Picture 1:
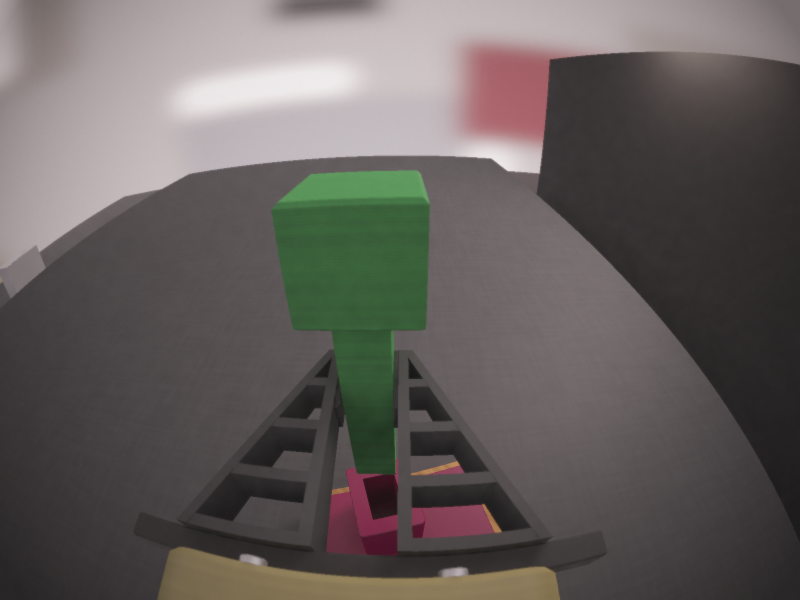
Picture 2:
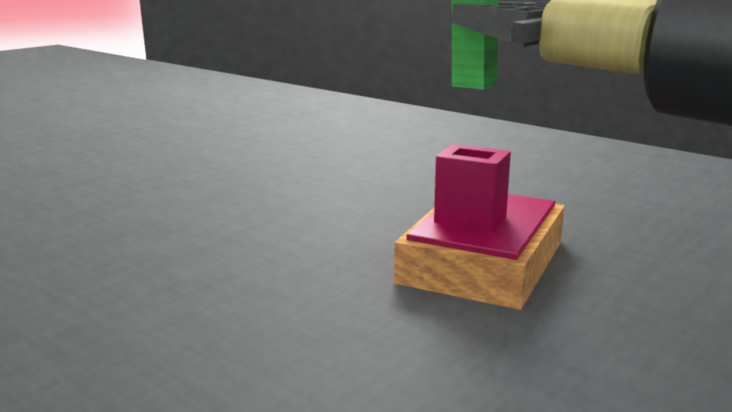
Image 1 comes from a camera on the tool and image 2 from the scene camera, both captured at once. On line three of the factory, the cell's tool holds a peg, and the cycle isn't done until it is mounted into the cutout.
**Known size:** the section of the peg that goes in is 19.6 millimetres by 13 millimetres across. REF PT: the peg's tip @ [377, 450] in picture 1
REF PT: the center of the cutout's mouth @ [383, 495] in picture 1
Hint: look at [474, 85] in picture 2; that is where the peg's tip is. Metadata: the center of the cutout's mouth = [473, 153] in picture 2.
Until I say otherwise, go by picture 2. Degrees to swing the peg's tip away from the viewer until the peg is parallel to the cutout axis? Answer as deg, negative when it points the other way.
+1
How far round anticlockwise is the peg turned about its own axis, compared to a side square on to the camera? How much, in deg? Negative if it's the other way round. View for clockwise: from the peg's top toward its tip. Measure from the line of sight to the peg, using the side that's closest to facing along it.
-33
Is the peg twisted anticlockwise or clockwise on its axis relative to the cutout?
clockwise
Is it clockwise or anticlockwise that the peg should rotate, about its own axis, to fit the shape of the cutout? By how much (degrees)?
15 deg anticlockwise
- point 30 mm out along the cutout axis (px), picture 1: [380, 462]
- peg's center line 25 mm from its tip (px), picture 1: [372, 404]
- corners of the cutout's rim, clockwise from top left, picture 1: [362, 478], [393, 472], [406, 512], [372, 520]
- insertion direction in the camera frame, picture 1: [0.00, 0.83, 0.56]
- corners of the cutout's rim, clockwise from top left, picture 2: [451, 154], [459, 148], [496, 152], [488, 159]
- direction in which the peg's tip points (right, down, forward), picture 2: [0.04, 0.95, 0.32]
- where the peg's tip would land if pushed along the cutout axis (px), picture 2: [471, 153]
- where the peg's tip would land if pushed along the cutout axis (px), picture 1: [382, 493]
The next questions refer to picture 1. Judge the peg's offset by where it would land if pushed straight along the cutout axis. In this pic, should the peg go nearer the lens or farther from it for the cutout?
Nearer
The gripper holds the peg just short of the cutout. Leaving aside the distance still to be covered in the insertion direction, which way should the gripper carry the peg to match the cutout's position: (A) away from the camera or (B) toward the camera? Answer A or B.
B
